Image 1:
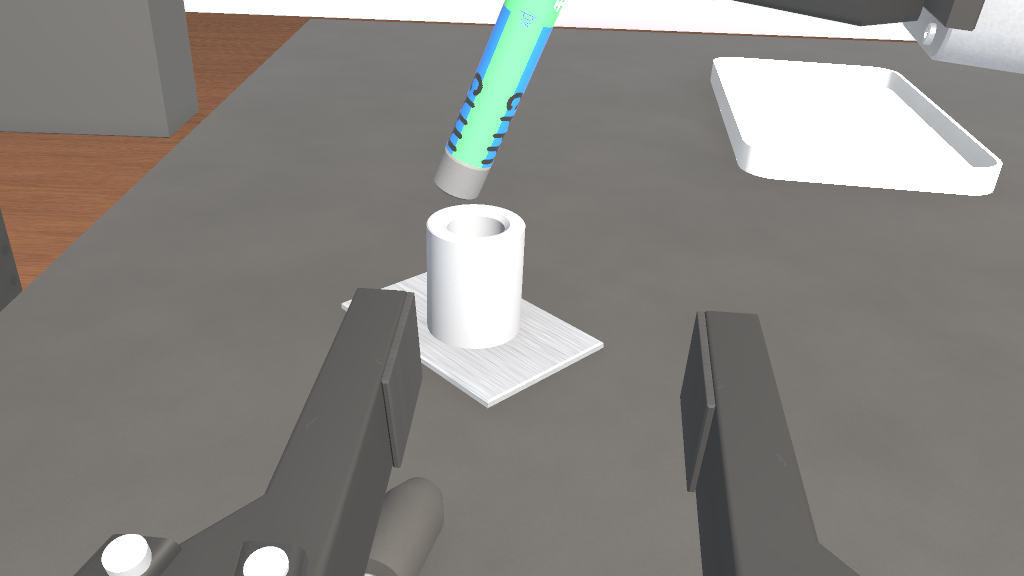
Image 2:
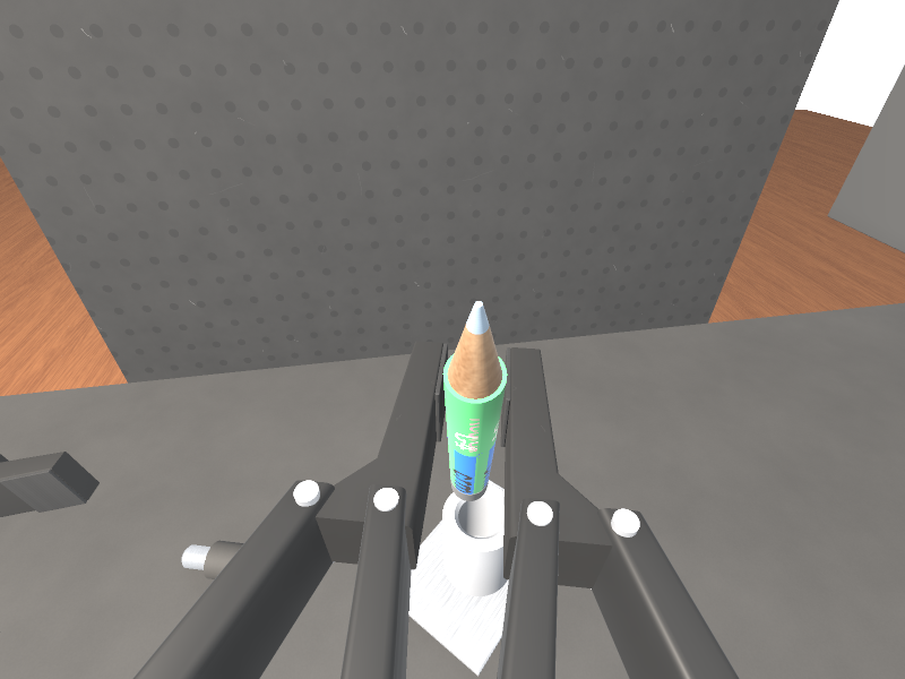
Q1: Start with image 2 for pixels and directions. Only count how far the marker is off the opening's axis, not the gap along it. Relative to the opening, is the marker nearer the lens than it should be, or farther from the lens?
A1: Farther
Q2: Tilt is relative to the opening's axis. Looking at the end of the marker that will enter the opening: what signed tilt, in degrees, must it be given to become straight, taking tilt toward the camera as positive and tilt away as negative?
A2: 21.0°
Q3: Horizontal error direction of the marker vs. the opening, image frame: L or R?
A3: L
